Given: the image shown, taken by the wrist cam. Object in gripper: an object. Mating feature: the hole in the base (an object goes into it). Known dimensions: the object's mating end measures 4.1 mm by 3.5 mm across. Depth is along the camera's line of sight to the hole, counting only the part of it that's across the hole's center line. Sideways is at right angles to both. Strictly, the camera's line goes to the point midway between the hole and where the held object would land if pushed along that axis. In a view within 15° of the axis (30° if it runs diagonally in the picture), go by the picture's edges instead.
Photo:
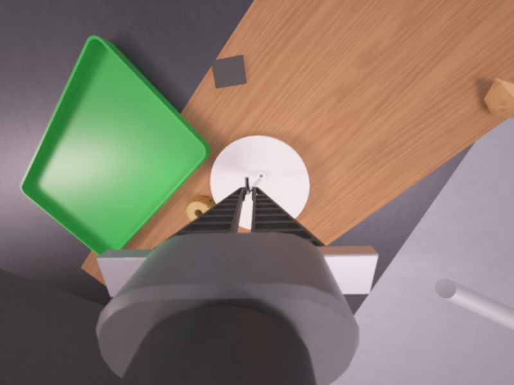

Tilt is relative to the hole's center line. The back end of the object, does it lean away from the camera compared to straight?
Yes

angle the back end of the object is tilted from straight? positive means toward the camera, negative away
-4°

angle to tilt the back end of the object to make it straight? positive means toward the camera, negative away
+4°

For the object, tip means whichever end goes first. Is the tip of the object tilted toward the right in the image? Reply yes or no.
yes

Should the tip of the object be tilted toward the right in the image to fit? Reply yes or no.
no
